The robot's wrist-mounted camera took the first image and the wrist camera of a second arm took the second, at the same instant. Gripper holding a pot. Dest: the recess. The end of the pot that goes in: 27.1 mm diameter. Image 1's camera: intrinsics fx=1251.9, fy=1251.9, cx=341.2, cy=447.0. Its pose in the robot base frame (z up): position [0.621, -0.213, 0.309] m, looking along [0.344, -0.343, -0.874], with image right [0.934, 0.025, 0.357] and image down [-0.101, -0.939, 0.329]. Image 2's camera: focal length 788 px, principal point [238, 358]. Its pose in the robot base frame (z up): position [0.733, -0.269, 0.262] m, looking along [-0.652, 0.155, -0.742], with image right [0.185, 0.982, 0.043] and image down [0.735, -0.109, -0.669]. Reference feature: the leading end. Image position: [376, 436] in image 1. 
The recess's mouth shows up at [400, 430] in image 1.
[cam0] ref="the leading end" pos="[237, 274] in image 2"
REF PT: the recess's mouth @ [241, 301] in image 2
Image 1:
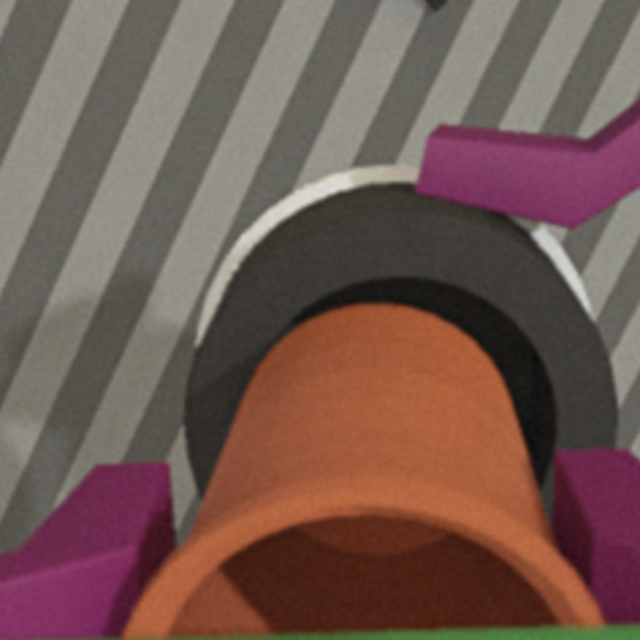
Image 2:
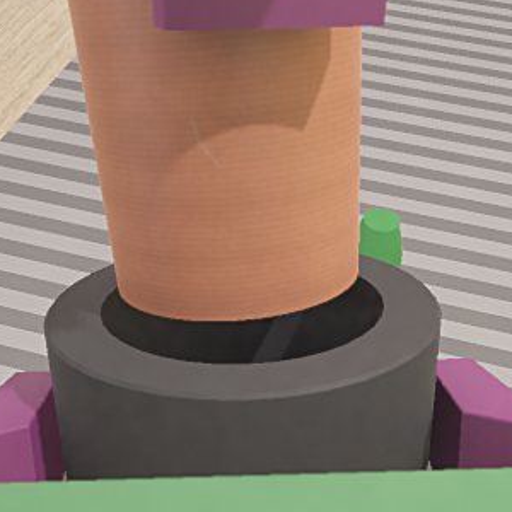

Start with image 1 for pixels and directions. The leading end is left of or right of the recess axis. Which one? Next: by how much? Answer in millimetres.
Left, 2 mm

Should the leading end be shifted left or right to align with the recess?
Right

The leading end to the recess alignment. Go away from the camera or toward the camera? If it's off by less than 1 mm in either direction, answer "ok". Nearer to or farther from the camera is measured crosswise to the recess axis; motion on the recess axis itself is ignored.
ok

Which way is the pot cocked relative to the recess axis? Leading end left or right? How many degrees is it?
Right, 1 degree

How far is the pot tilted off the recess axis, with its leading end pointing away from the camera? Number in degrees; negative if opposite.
-2

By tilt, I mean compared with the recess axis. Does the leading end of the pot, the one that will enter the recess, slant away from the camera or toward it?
toward
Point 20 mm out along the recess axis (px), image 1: [406, 507]
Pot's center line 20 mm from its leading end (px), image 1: [373, 525]
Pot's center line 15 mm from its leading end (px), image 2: [227, 139]
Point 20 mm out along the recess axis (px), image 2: [236, 117]
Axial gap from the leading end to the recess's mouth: 2 mm
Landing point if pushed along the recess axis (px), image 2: [238, 293]
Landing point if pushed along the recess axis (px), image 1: [376, 429]
